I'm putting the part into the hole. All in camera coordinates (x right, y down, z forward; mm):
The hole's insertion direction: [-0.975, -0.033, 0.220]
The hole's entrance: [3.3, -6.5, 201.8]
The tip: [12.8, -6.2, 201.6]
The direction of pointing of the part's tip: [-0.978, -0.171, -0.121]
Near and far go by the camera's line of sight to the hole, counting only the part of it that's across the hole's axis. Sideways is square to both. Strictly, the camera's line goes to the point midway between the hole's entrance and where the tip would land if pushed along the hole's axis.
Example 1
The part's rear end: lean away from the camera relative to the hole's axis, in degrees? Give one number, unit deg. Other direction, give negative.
19

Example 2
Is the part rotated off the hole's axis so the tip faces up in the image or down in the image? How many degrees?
9° up

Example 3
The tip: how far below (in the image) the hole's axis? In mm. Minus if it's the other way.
0.0

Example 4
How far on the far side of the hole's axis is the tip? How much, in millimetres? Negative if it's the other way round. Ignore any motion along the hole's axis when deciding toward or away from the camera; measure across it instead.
1.9
